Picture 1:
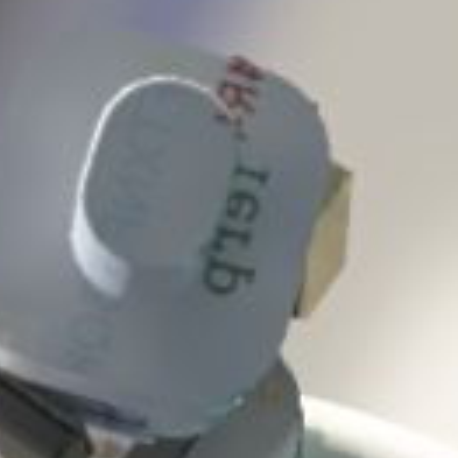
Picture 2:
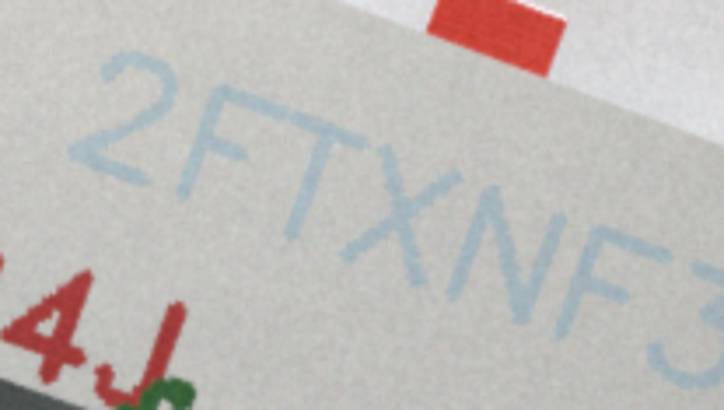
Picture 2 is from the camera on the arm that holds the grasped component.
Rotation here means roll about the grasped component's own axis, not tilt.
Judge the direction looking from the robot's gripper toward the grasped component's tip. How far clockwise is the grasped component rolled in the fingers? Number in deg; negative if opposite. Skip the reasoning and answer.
+20
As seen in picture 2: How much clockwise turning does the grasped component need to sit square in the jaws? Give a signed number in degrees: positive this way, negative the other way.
-20
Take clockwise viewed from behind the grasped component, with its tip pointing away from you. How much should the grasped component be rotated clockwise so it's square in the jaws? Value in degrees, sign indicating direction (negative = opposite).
-20
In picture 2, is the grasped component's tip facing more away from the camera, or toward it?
away
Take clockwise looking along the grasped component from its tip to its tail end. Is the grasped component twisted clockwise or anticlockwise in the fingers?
anticlockwise
